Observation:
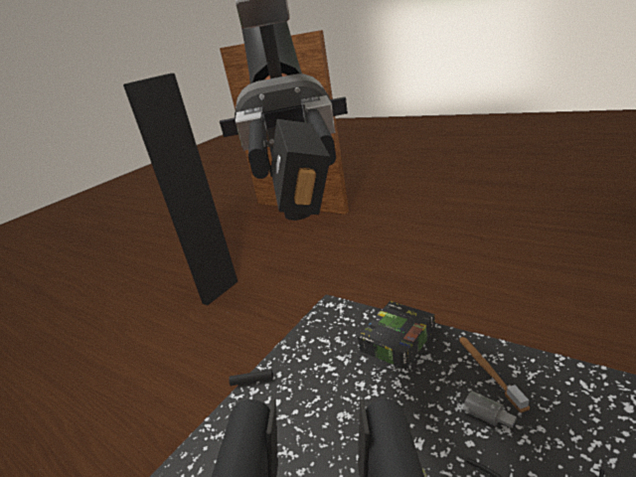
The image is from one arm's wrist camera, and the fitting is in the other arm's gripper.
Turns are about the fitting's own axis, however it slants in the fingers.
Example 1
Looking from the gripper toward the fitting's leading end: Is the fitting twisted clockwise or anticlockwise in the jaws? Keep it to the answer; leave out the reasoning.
Anticlockwise
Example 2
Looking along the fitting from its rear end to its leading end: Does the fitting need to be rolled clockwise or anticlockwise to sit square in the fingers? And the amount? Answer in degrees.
19° clockwise
